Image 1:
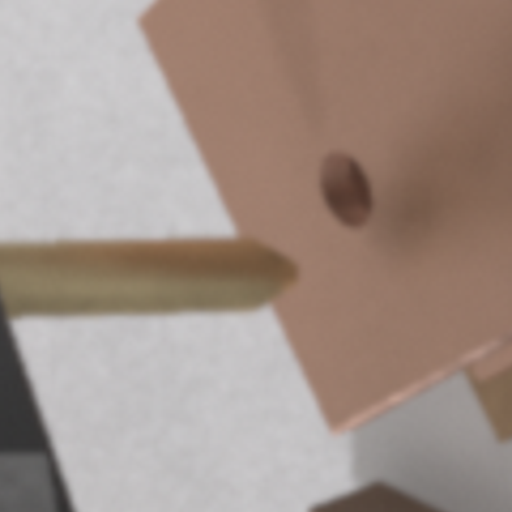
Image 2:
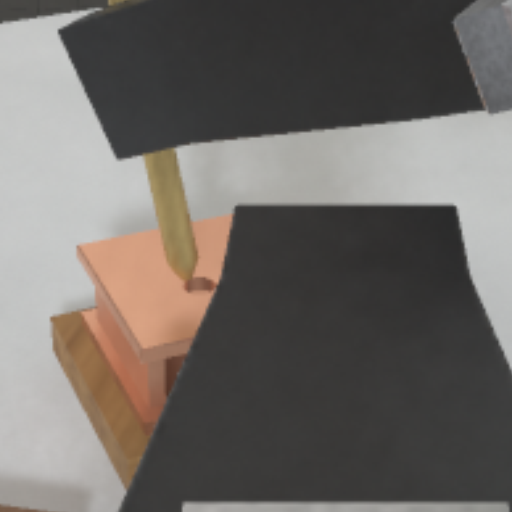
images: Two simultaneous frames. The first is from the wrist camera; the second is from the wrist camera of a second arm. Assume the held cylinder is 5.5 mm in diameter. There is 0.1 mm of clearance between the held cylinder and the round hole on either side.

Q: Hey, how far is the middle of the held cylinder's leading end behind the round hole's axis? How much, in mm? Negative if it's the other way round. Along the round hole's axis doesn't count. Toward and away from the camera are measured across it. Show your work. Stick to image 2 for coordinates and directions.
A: Image 2: tip at [187, 278], round hole at [199, 285]
Image 1: tip at [293, 273], round hole at [345, 189]
Let g be the gap along the axis, d the offset away from image 2's camera, and s the offset to the right in image 2
s ≈ -2.1 mm
In image 2 it looks 1.3 mm out along the axis: 0.84 g + 0.54 d = 1.3
In image 1 it looks 4.6 mm across the axis (down is positive): -0.99 d + 0.15 s = 4.6
Solving: g = 4.7 mm, d = -5.0 mm
=> -5.0

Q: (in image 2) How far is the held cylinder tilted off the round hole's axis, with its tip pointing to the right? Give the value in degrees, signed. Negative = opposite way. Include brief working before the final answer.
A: Tip at [187, 278]
20 mm back along its center line: [162, 166]
If it were straight, that would be at [184, 174]
The difference has a component of 22.2 px to the left
At about 6.11 px/mm, that's 22.2 / 6.11 = 3.6 mm
Its tail end leans asin(3.6 / 20) = 10° that way, so its tip points to the right
=> 10

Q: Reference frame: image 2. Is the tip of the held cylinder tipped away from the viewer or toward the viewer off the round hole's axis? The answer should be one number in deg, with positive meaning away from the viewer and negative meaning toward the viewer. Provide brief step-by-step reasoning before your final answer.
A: If it were straight, the held cylinder would be seen about 58° from end-on
It's seen about 72° from end-on
Its tail end leans 72 - 58 = 14° away from the viewer, so its tip points toward the viewer
=> -14
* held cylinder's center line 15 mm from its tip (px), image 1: [97, 277]
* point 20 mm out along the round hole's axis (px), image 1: [115, 261]
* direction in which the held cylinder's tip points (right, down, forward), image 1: [0.98, 0.00, 0.21]
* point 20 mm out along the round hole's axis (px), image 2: [197, 185]
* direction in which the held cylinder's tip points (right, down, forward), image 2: [0.17, 0.94, 0.29]
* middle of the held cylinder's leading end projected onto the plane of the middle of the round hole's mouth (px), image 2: [187, 301]
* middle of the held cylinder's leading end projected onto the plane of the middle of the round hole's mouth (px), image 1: [344, 256]
